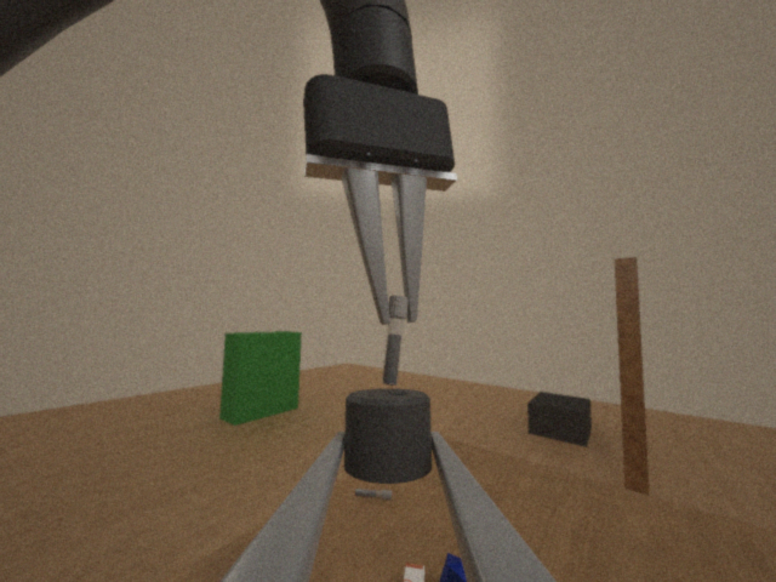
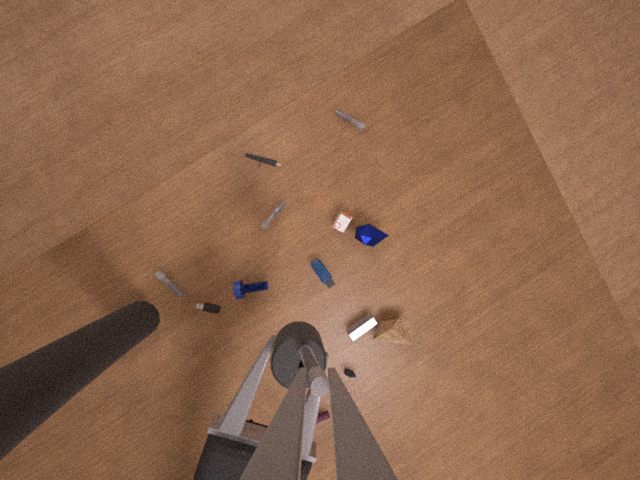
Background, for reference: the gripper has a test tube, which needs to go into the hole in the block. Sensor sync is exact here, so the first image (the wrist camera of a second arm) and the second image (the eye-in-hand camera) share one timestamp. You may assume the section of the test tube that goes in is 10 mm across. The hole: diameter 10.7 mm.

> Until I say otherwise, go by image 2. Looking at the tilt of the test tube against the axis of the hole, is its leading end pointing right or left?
Left
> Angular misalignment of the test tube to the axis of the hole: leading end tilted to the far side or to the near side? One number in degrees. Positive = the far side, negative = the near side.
-1
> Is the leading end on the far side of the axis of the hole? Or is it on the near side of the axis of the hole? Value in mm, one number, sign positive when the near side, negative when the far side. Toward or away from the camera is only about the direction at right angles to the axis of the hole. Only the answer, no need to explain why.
14.0
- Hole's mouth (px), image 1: (397, 393)
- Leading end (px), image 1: (389, 384)
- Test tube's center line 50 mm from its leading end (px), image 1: (398, 305)
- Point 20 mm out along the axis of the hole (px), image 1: (397, 357)
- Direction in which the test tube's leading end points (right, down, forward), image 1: [-0.12, 0.97, -0.23]
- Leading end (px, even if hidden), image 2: (305, 350)
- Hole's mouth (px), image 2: (305, 365)
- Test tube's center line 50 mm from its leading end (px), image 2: (318, 382)
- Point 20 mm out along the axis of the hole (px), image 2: (306, 377)
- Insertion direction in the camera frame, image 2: [-0.11, 0.04, 0.99]
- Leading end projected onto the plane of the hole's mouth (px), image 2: (304, 348)
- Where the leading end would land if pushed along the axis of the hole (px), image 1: (389, 390)
